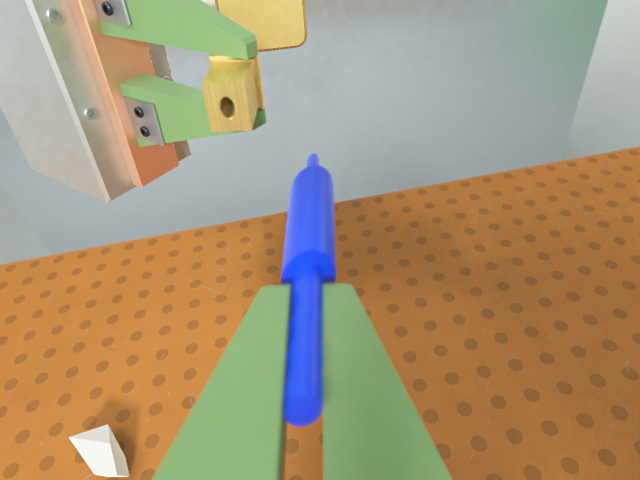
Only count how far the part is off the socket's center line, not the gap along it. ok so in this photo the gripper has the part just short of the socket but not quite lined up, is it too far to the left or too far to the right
too far to the right
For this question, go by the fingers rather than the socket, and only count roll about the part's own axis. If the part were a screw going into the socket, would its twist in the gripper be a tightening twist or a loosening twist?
It would be a tightening twist of 16 degrees.
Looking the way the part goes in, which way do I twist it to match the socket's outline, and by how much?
Counterclockwise, 16°
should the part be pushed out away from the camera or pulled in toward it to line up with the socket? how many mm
pulled in toward the camera, 4.3 mm
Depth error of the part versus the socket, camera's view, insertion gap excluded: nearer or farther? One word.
farther
